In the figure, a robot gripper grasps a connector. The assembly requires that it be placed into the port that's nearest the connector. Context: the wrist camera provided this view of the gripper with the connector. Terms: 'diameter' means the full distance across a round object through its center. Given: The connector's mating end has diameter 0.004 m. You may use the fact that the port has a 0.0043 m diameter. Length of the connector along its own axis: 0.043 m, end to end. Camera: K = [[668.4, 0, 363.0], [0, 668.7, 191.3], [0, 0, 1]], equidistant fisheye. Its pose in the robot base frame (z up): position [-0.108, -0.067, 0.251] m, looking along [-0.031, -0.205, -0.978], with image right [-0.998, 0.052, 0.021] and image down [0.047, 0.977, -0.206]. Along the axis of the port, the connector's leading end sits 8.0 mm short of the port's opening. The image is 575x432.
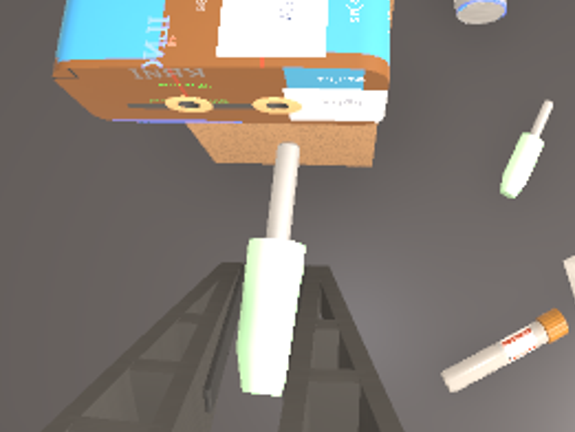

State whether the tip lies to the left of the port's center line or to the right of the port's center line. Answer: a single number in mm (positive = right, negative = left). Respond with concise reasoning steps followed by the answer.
Tip at (289, 144), port at (277, 105)
Gap along the axis ≈ 8.0 mm
Pushed straight in, it lands at (291, 101)
Its miss has a component of 14.1 px right
Scale that way ≈ 5.53 px/mm
Offset = 14.1 / 5.53 = 2.5 mm
So: 2.5
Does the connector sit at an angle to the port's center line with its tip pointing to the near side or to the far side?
far side
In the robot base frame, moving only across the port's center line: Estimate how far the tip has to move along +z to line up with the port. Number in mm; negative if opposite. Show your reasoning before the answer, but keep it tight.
Move right ≈ -2.5 mm, along [-0.99, 0.08, -0.11]
Move to the far side ≈ 2.9 mm, along [0.11, -0.01, -0.99]
z: -2.5 × -0.11 + 2.9 × -0.99 = -2.6 mm
So: -2.6
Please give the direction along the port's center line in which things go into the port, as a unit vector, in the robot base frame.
[-0.08, -1.00, 0.00]
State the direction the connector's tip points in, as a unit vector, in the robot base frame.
[-0.13, -0.99, -0.09]
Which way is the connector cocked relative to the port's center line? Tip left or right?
right
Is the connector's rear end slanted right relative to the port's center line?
no
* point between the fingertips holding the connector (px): (275, 274)
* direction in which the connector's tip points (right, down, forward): [0.08, -0.95, 0.30]
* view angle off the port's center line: 71 deg
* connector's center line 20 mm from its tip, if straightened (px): (283, 258)
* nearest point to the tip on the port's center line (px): (274, 148)
